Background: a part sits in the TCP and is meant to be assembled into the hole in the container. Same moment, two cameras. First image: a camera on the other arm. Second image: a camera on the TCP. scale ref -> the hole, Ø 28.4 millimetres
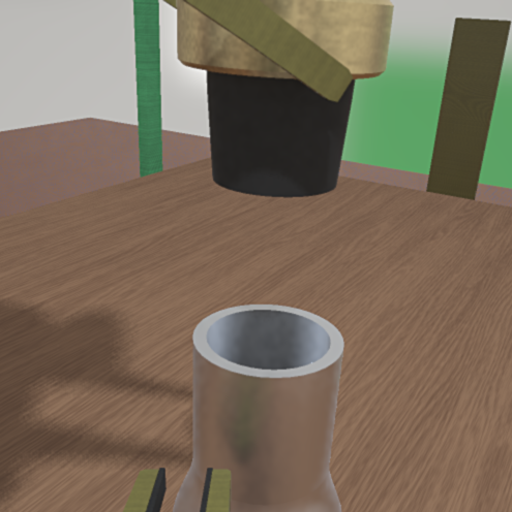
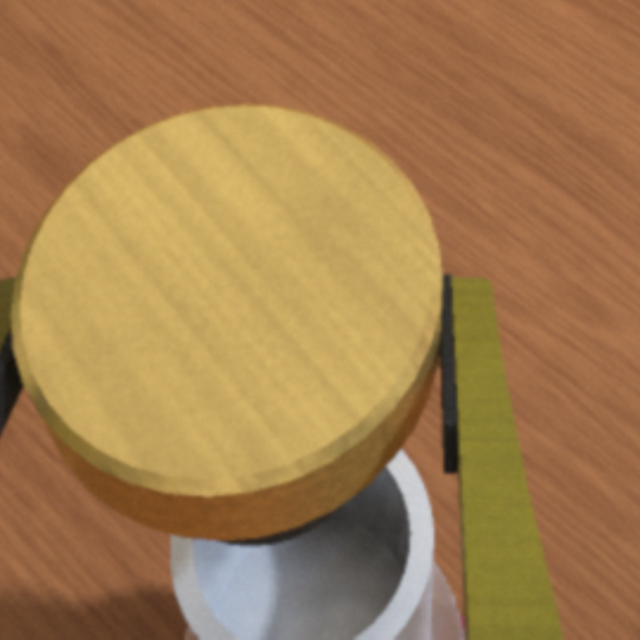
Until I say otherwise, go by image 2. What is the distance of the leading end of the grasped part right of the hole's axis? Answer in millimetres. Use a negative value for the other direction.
-2.3
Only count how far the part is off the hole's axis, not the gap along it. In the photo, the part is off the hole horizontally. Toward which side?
The left side
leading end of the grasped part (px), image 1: [274, 180]
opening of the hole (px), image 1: [268, 337]
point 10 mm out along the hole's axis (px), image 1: [271, 297]
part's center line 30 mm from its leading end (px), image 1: [283, 20]
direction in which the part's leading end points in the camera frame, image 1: [-0.05, 0.90, 0.44]
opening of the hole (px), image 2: [302, 536]
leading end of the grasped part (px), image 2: [260, 425]
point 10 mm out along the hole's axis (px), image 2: [297, 508]
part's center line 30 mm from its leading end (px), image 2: [232, 295]
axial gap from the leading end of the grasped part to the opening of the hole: 35.8 mm
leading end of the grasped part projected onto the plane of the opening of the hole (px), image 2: [284, 537]
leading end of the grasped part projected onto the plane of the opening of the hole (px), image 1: [265, 332]
